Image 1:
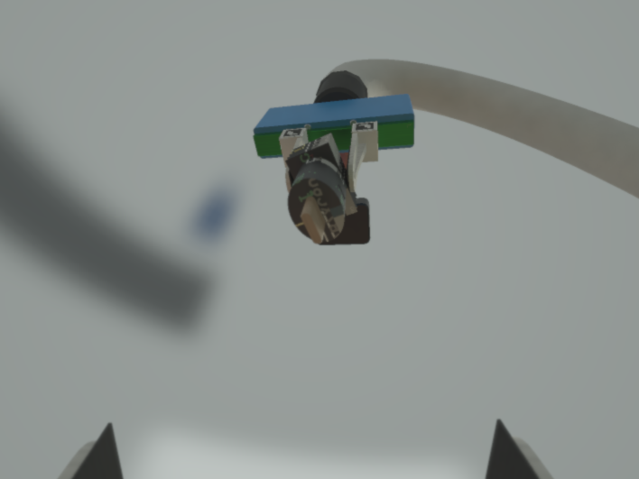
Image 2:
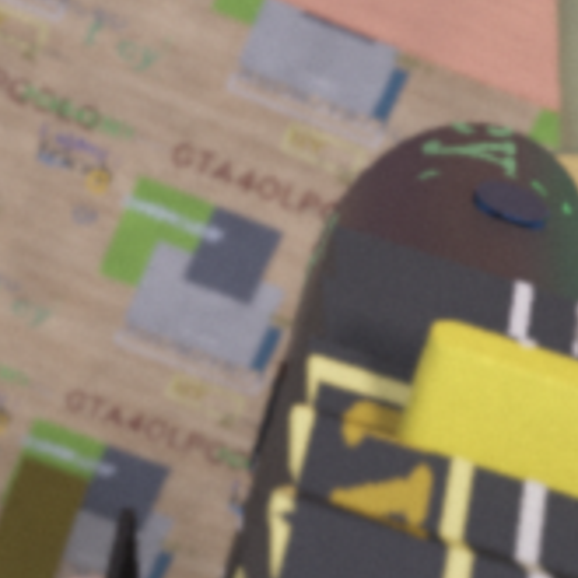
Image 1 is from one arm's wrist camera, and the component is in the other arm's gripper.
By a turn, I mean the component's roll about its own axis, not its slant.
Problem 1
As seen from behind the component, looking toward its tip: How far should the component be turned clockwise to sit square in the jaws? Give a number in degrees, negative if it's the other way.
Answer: -17
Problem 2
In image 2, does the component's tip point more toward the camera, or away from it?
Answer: Away
